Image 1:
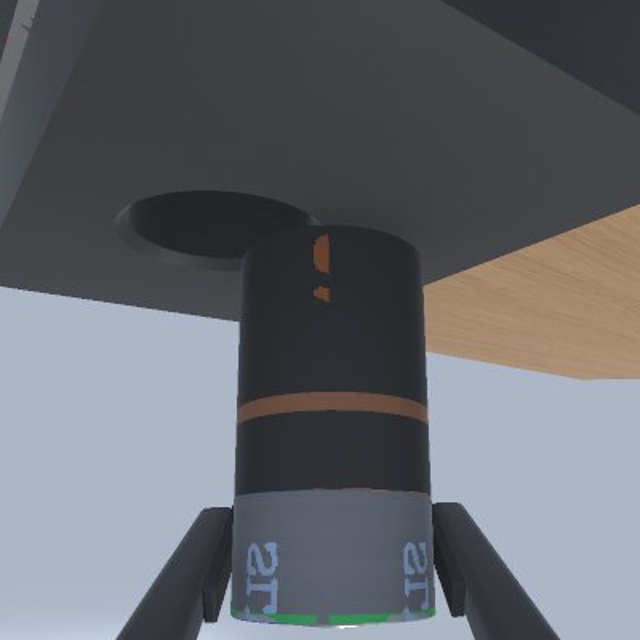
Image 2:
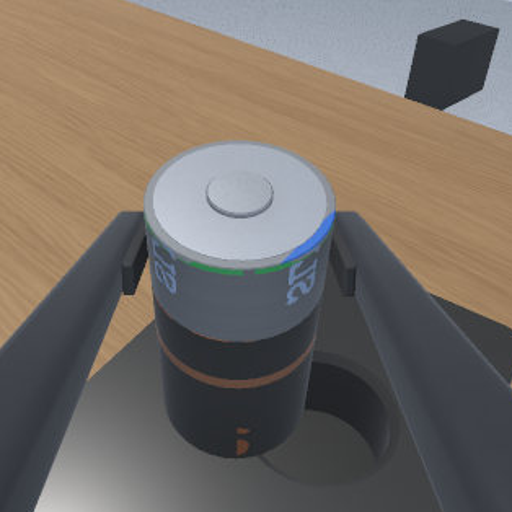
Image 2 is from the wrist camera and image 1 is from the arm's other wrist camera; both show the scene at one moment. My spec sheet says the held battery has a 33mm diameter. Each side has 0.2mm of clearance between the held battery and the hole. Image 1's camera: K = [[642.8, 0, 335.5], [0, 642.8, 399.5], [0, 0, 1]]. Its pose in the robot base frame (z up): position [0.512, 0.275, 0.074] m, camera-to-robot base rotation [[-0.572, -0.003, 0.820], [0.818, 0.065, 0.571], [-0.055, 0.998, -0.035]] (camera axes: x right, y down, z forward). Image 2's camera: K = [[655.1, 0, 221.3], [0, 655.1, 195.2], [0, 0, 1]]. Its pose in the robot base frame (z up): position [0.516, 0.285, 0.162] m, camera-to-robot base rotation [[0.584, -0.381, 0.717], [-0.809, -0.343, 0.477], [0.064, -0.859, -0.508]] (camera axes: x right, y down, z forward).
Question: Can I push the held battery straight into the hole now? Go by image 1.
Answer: Not yet. Tilt the held battery's rear end 5 deg to the far side, pivoting on its leading end. Shift the held battery 19.9 mm left. Then slide it straight in.
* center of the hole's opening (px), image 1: (222, 237)
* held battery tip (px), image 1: (332, 267)
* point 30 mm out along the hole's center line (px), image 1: (220, 400)
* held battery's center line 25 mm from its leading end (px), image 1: (332, 399)
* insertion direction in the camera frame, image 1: [-0.01, -0.99, 0.13]
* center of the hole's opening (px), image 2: (318, 412)
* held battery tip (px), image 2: (234, 391)
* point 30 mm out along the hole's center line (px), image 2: (330, 324)
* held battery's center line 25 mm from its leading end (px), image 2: (236, 325)
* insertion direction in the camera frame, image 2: [0.01, 0.81, 0.59]
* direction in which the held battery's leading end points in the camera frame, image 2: [0.00, 0.75, 0.67]
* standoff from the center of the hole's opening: 5.3 mm
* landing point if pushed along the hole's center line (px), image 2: (234, 405)
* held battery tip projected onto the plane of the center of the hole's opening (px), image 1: (331, 239)
